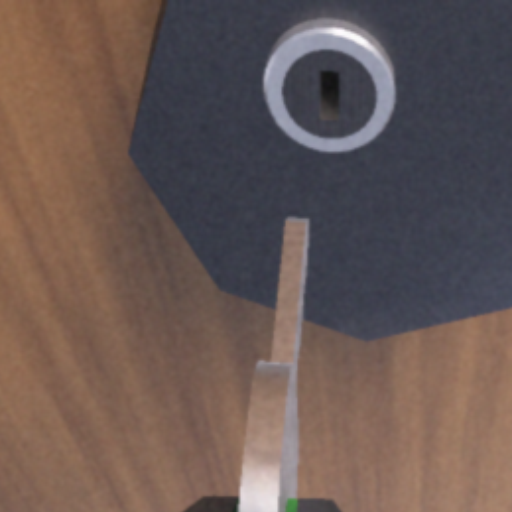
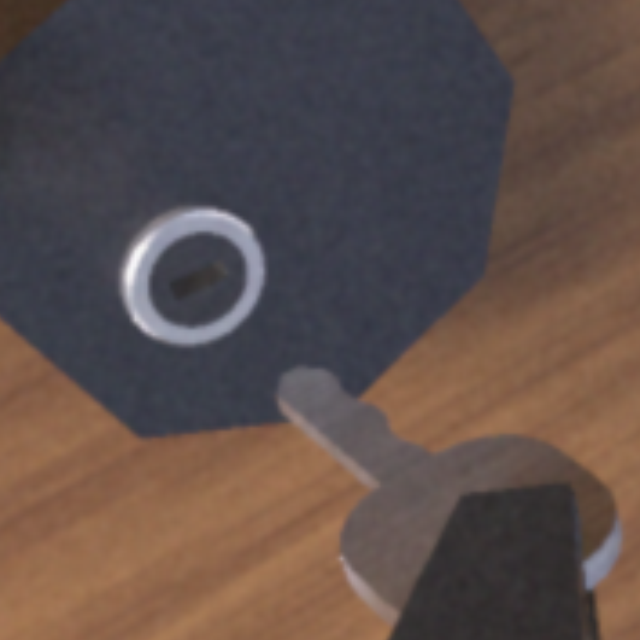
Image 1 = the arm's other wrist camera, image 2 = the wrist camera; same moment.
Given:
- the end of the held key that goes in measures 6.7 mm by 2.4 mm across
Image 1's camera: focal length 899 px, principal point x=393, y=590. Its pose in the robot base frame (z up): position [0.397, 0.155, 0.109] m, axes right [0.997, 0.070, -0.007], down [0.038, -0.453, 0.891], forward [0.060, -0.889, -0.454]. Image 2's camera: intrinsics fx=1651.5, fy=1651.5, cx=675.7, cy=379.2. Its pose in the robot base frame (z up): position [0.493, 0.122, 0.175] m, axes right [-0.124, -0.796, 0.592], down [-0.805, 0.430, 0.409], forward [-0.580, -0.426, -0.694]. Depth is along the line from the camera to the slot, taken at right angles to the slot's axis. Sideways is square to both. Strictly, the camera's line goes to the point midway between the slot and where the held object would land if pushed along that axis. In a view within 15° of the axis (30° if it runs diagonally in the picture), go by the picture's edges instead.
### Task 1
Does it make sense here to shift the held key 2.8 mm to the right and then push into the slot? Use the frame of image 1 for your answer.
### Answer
No. Tilt the held key's rear end 3° toward the viewer, pivoting on its tip. Then make that move, and guide it straight in.
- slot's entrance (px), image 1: x=329, y=96
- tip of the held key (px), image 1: x=298, y=224
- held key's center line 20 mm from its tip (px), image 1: x=285, y=357
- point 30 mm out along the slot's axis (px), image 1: x=319, y=257
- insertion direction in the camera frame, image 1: [0.01, -0.89, 0.45]
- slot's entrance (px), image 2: x=198, y=280
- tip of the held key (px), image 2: x=292, y=379
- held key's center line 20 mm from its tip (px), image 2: x=384, y=455
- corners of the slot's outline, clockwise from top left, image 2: x=168, y=282, x=221, y=259, x=227, y=277, x=175, y=301
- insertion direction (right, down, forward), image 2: [-0.59, -0.41, 0.69]
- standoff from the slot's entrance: 24.3 mm
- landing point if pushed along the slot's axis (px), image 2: x=207, y=298
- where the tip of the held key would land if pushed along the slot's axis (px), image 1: x=308, y=96
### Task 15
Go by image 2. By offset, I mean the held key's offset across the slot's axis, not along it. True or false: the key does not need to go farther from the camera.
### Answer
True
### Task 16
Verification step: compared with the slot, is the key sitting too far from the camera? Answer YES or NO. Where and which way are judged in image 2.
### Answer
YES
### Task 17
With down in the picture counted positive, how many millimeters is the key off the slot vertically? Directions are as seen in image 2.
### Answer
0.9 mm
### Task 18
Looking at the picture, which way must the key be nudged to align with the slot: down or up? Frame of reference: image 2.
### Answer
Up
